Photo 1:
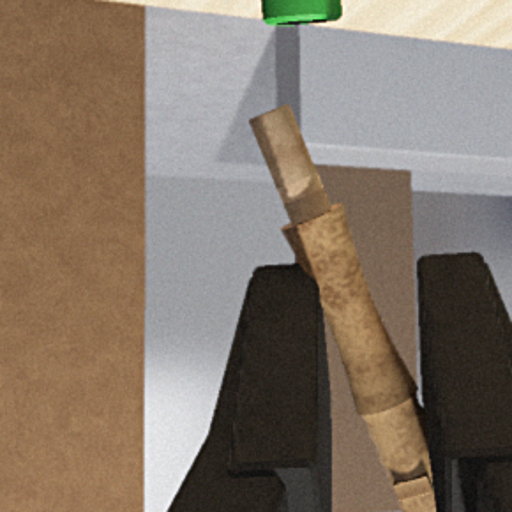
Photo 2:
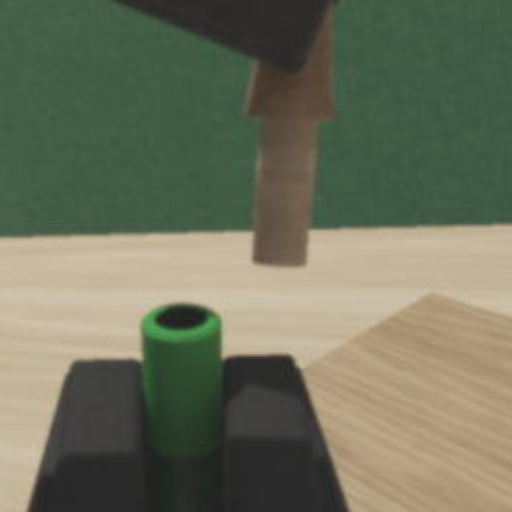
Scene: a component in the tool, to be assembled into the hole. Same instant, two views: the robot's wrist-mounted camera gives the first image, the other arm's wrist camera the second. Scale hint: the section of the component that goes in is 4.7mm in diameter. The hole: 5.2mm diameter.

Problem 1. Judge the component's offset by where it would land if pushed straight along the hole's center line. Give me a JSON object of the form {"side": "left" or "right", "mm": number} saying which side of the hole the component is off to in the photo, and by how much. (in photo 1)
{"side": "left", "mm": 4.1}

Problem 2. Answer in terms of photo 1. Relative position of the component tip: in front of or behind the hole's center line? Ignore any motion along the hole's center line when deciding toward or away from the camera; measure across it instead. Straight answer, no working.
Behind

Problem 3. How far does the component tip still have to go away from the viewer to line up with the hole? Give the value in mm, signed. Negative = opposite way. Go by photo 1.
-10.1

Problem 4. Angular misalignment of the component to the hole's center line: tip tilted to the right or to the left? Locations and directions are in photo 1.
Left
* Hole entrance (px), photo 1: (302, 22)
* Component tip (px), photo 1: (268, 111)
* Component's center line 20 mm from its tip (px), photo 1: (339, 282)
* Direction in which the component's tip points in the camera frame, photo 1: [-0.37, -0.91, -0.16]
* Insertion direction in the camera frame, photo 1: [-0.07, -0.98, -0.16]
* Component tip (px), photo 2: (278, 264)
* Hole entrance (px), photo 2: (180, 318)
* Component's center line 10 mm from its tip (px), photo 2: (287, 143)
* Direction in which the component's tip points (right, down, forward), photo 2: [-0.04, 0.98, 0.20]
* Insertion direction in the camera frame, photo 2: [0.04, 0.87, 0.49]
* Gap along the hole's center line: 8.4 mm
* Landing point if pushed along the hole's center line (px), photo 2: (277, 351)
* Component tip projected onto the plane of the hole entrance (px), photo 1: (262, 31)

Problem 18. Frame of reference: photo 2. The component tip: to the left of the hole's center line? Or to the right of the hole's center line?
Right

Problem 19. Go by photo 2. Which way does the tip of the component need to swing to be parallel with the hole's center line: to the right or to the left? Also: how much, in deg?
Right, 4 degrees
